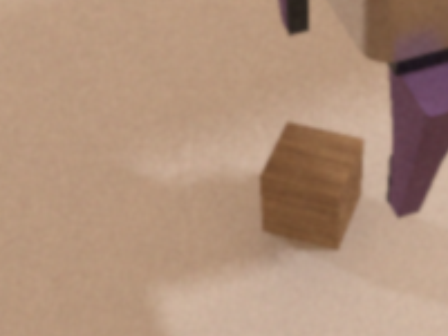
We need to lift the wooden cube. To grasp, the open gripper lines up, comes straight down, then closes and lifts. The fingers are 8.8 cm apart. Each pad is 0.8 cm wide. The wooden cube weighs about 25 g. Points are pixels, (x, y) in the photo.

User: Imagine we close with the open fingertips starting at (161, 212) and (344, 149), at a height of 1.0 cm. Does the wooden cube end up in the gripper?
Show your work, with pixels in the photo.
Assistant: Way in: clear.
The fingers overlap it by 2.4 cm from their tips.
They meet a corner or a slope.
That's too steep for friction to hold.
Answer: No.
